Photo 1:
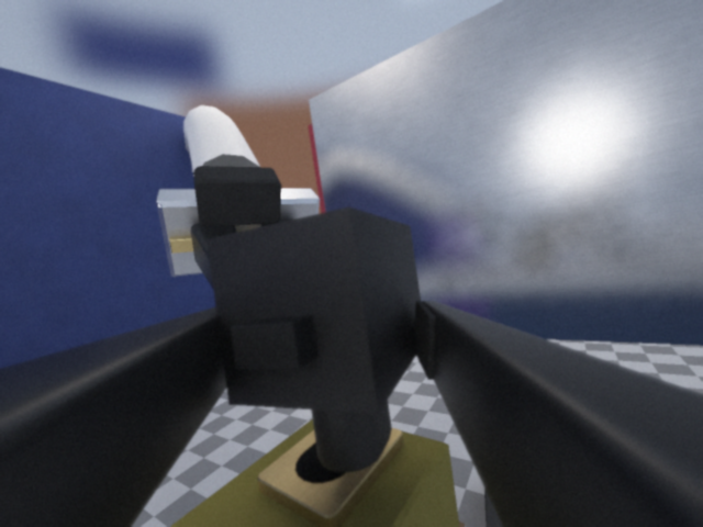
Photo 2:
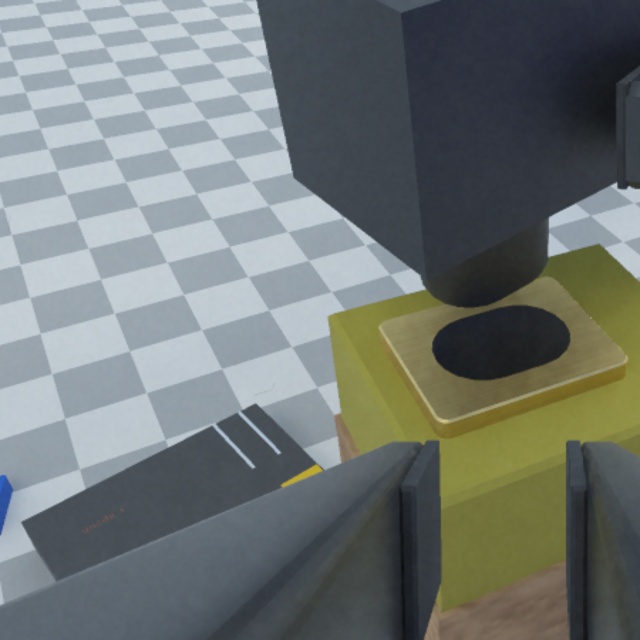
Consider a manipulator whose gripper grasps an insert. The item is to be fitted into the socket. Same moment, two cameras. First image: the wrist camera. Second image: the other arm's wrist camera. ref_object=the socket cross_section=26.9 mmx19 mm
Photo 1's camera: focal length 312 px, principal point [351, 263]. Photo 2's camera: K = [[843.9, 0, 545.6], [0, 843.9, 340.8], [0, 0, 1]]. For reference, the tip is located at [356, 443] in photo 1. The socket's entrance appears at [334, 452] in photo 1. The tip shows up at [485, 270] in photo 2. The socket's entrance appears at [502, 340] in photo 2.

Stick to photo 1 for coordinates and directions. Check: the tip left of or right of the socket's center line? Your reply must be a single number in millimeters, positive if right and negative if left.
7
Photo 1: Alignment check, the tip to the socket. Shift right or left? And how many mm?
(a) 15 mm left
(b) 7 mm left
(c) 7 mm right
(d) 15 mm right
b
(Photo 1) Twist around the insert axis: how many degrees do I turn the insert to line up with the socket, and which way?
14°, clockwise
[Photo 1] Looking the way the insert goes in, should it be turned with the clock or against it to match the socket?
With it
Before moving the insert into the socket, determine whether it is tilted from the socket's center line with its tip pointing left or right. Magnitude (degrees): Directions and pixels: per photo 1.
Left, 1°
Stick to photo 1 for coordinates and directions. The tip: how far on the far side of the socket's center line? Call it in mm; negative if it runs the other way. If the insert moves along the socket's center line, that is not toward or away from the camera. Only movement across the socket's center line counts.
-10
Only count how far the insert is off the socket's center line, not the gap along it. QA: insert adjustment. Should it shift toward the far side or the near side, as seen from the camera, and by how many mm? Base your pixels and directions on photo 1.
Far side, 10 mm
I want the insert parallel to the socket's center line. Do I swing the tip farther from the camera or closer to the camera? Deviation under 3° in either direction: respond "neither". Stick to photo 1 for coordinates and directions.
Farther
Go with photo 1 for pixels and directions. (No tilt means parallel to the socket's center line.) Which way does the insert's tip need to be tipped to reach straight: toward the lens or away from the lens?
Away from the lens, by 4°.
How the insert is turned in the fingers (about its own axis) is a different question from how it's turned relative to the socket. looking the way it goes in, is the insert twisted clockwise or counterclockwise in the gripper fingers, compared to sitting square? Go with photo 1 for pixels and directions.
clockwise
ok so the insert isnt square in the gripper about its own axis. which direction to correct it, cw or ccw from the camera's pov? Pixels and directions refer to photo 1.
ccw
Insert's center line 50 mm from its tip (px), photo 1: [332, 272]
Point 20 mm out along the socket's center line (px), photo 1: [324, 391]
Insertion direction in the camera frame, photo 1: [0.15, 0.99, 0.05]
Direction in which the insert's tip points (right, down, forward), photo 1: [0.14, 0.99, -0.01]
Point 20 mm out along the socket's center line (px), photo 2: [504, 251]
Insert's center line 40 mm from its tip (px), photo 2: [478, 73]
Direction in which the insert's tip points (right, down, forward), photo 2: [-0.02, 0.73, 0.68]
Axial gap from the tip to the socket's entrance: 8 mm
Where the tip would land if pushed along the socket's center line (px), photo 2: [485, 302]
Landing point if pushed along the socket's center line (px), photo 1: [360, 469]
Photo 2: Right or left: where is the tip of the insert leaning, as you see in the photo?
right
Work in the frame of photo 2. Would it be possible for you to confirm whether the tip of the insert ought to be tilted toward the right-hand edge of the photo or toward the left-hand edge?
It ought to be tilted toward the left-hand edge.
